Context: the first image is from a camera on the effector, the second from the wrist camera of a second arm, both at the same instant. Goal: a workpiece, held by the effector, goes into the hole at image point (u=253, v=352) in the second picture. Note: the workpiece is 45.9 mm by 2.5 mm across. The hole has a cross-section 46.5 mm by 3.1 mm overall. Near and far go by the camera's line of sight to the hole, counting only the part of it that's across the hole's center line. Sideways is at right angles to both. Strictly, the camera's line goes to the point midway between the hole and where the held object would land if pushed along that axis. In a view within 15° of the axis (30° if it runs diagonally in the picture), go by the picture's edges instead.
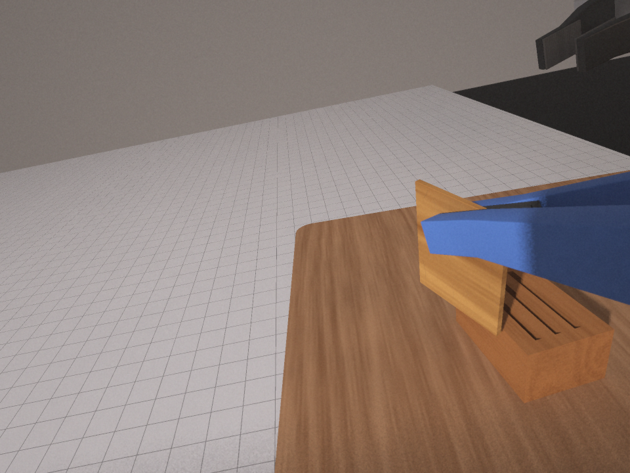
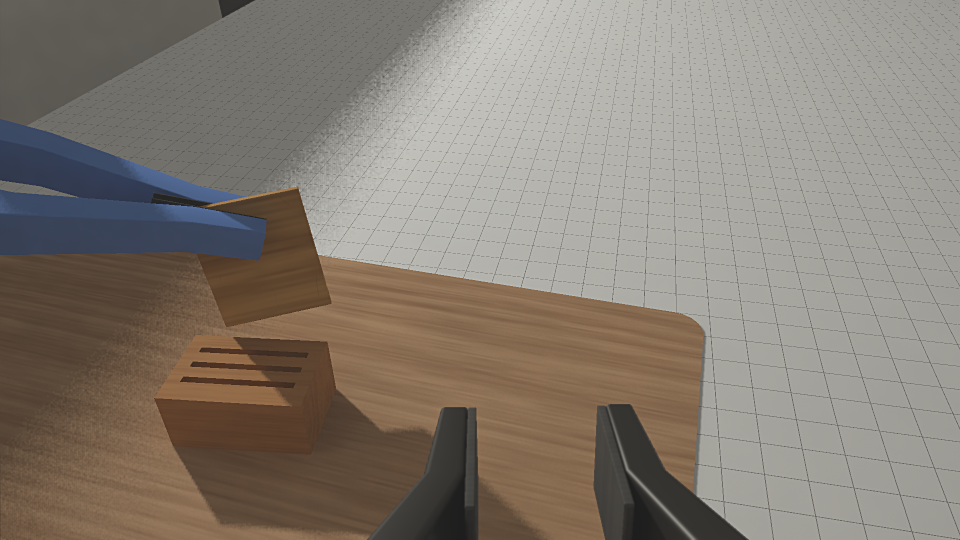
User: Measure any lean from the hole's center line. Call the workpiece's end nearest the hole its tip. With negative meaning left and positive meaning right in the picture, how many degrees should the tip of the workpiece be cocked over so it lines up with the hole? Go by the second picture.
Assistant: -4.9°

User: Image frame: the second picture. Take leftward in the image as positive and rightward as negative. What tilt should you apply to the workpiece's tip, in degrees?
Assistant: 4.9°

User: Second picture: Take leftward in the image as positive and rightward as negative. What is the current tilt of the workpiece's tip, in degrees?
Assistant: -4.9°

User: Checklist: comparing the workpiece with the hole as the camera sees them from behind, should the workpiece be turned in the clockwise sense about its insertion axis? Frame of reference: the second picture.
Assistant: Yes

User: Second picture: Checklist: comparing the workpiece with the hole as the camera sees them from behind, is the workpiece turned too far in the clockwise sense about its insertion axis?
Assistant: No

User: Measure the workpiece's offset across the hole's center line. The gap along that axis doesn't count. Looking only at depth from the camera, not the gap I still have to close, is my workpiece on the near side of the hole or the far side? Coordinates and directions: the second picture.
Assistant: It's on the far side.

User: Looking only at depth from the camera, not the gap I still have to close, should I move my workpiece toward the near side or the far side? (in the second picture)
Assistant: Toward the near side.

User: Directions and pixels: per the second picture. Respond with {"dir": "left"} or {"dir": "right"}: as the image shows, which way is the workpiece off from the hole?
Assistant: {"dir": "right"}

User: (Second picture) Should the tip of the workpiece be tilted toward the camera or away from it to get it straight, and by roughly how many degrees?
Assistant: Away from the camera, 4.0°

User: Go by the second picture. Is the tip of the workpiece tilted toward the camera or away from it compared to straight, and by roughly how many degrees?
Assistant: Toward the camera, 4.0°

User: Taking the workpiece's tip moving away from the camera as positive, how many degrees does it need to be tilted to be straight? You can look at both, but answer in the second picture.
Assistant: 4.0°
